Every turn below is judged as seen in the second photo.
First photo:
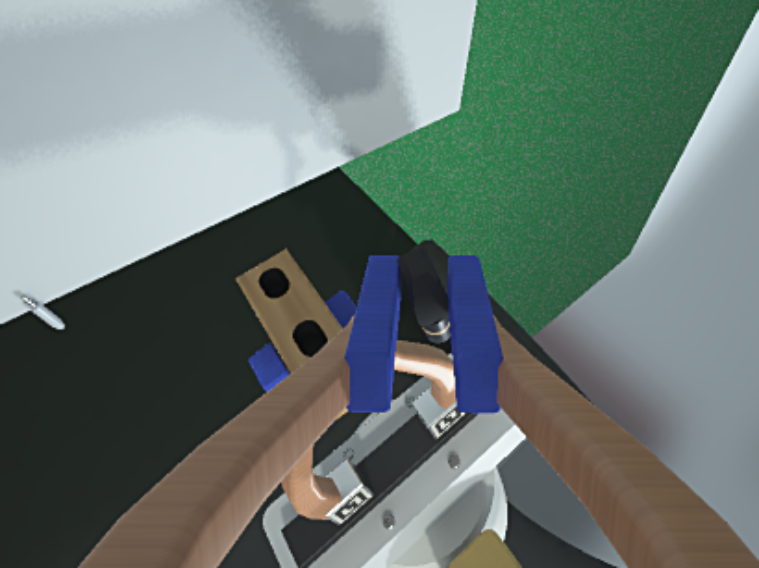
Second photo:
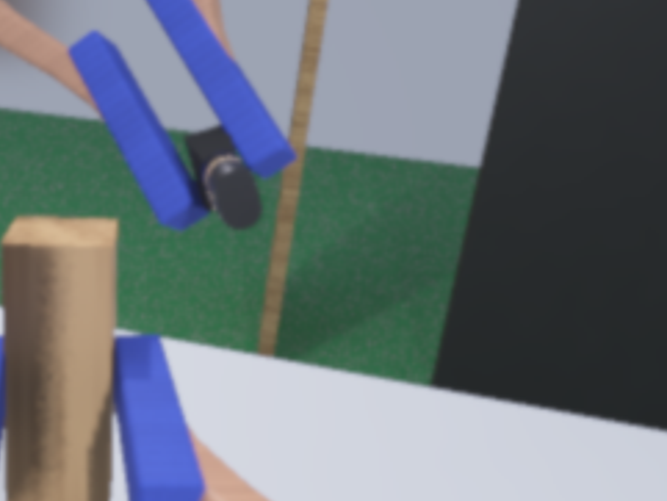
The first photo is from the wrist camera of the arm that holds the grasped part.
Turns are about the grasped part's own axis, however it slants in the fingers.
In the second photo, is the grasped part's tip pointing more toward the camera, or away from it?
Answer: toward
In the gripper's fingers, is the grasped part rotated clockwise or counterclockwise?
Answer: clockwise
